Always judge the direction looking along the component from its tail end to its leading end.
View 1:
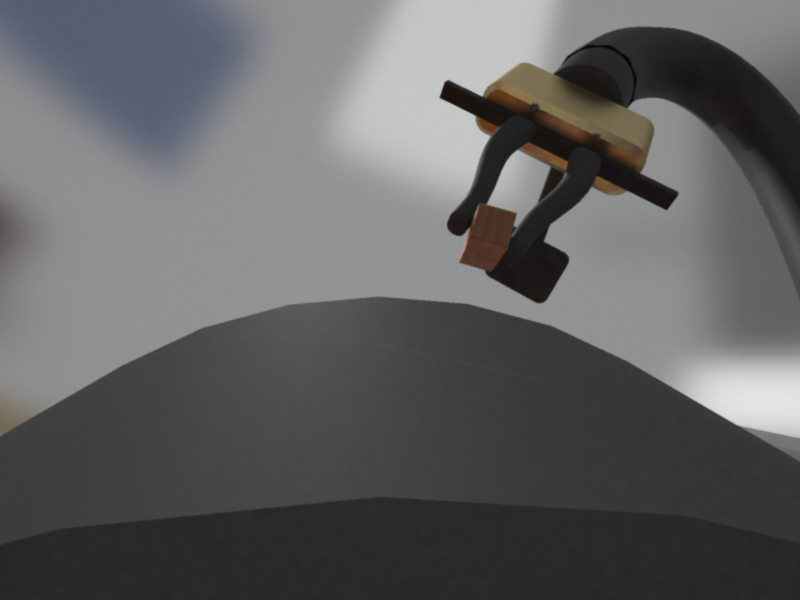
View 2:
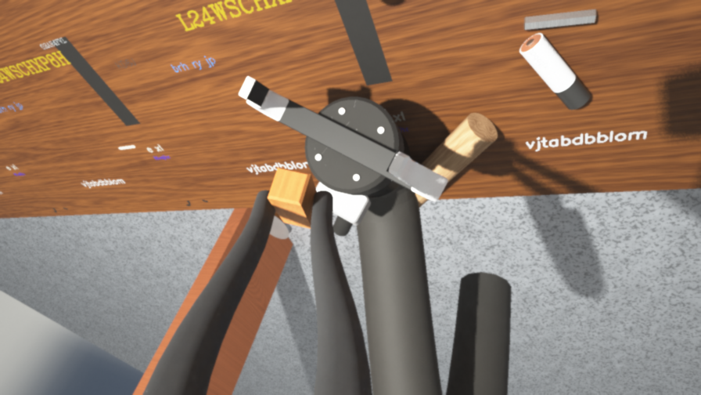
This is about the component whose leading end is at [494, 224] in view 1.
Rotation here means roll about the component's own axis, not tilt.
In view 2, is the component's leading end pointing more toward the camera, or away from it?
Away
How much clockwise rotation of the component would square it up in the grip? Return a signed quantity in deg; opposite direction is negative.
-14
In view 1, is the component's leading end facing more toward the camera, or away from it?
Toward
